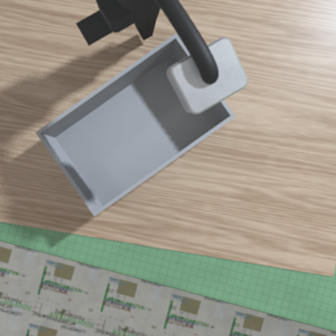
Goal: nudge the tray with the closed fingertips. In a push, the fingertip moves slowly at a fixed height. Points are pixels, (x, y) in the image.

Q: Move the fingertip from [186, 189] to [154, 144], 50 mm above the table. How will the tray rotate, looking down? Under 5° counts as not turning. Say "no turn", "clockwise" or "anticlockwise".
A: no turn
